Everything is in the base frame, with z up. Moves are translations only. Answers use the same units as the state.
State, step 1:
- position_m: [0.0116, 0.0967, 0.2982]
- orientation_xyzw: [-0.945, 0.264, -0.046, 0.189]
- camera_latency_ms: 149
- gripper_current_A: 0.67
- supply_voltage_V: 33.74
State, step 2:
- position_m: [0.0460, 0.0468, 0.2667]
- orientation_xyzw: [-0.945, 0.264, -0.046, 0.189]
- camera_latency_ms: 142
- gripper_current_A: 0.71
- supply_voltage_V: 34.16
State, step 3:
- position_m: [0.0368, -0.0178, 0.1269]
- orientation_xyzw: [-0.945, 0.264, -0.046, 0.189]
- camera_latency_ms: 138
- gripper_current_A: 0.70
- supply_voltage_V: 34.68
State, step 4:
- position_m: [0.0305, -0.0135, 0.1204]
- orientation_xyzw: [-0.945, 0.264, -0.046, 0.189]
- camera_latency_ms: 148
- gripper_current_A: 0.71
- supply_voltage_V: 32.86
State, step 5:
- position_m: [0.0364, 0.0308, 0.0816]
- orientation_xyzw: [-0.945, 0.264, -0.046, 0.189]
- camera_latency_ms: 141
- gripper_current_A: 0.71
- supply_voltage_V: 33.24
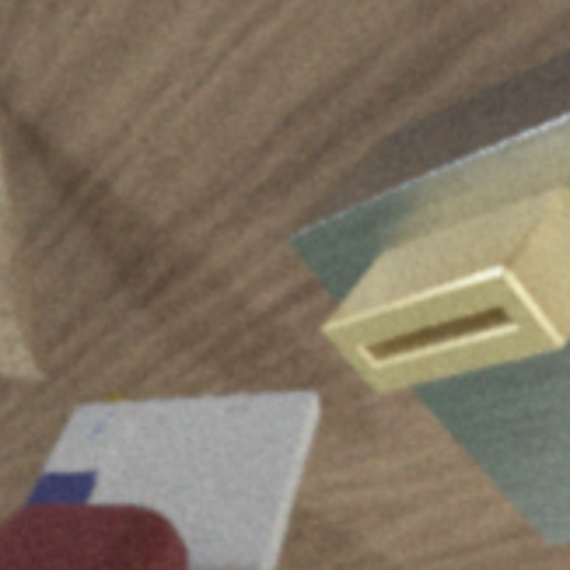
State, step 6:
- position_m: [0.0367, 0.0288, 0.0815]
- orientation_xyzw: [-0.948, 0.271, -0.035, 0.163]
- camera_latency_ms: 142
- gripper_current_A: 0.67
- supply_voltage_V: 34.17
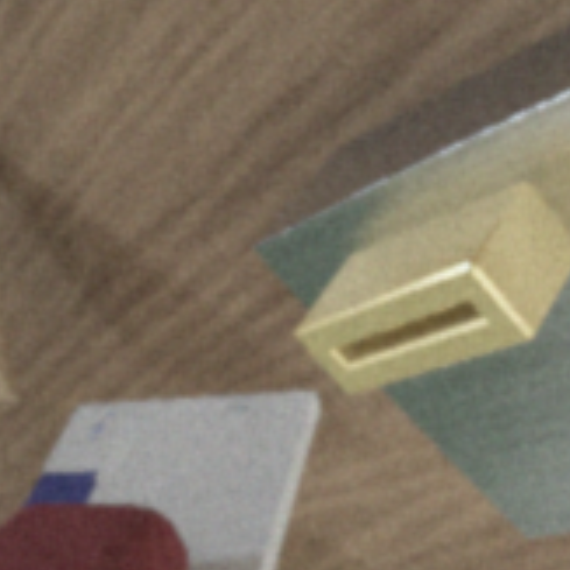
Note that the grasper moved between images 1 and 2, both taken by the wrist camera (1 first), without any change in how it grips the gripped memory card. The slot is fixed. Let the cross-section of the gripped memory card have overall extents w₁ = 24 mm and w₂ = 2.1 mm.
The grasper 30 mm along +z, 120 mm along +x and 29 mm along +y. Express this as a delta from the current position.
[0.1200, 0.0290, 0.0300]
